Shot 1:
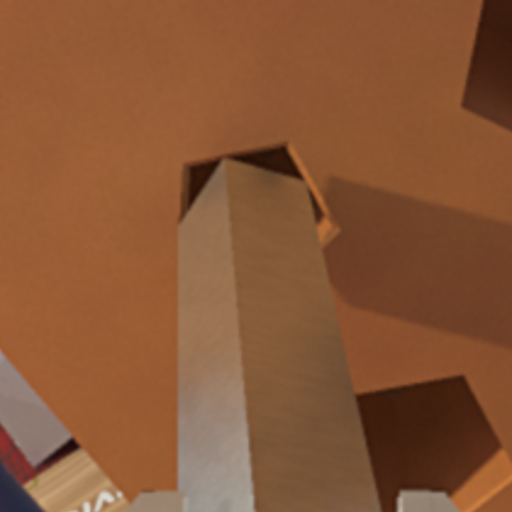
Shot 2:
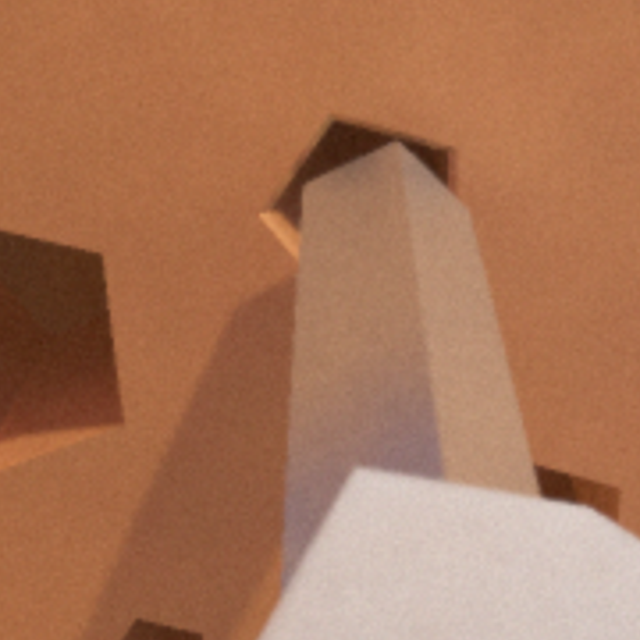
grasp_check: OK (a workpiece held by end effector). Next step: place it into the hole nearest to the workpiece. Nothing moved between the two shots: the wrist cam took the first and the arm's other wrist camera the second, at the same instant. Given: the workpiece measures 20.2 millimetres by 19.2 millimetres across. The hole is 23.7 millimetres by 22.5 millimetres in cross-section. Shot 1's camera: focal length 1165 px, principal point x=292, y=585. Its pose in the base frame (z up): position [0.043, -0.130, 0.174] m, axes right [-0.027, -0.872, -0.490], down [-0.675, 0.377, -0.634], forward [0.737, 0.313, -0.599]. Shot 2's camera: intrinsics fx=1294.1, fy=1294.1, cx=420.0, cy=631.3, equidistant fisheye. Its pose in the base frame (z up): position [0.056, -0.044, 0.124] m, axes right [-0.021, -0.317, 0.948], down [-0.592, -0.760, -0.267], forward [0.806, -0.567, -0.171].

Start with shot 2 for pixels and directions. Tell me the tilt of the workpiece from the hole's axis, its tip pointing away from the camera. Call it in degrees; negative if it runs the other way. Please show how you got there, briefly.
If it were straight, the workpiece would be seen about 18° from end-on
It's seen about 21° from end-on
Its rear end leans 21 - 18 = 3° away from the camera, so its tip points toward the camera
Final answer: -3
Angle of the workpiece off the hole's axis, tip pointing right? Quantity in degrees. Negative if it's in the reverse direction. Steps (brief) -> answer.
Tip at x=381, y=221
50 mm back along its center line: x=400, y=428
If it were straight, that would be at x=378, y=400
The difference has a component of 22.5 px right
At about 11.46 px/mm, that's 22.5 / 11.46 = 2.0 mm
Its rear end leans asin(2.0 / 50) = 2° that way, so its tip points left
Final answer: -2
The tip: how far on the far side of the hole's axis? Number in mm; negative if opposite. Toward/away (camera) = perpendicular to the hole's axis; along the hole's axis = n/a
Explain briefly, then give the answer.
Shot 2: tip at x=381, y=221, hole at x=367, y=211
Shot 1: tip at x=249, y=225, hole at x=252, y=222
Let g be the gap along the axis, d the offset away from shot 2's camera, and s the offset to the right in shot 2
s ≈ 1.8 mm
In shot 2 it looks 1.2 mm out along the axis: 0.3 g + 0.95 d - 0.02 s = 1.2
In shot 1 it looks 0.4 mm out along the axis: 0.42 g - 0.14 d - 0.89 s = 0.4
Solving: g = 4.7 mm, d = -0.2 mm
Final answer: -0.2
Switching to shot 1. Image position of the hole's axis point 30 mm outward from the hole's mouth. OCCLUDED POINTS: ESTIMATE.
x=252, y=321
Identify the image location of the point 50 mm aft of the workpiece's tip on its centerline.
x=269, y=397
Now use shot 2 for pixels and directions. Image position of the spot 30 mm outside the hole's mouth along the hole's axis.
x=363, y=298
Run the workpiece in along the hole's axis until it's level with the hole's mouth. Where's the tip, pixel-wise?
x=382, y=210
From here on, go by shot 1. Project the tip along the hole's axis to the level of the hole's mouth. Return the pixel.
x=249, y=211
